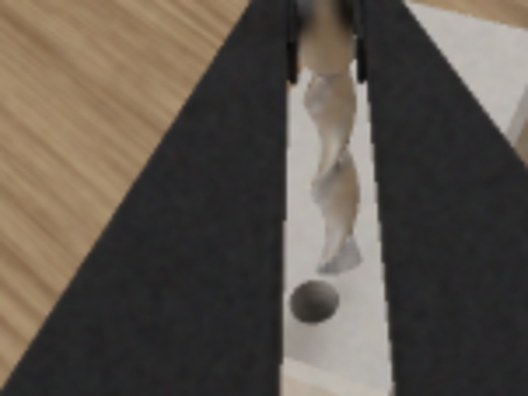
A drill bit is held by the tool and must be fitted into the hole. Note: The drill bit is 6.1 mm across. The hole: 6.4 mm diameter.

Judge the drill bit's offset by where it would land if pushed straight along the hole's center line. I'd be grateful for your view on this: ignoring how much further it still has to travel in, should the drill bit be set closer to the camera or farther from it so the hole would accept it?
closer
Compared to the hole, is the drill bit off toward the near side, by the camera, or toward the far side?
Toward the far side, 2 mm.
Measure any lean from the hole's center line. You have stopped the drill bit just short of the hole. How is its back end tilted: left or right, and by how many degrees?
Right, 5°
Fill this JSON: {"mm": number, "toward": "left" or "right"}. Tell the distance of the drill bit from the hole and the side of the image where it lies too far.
{"mm": 4, "toward": "right"}
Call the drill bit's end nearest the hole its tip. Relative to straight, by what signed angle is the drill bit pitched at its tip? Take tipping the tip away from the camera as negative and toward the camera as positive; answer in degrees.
+2°
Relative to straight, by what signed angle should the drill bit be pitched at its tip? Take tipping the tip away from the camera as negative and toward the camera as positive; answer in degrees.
-2°
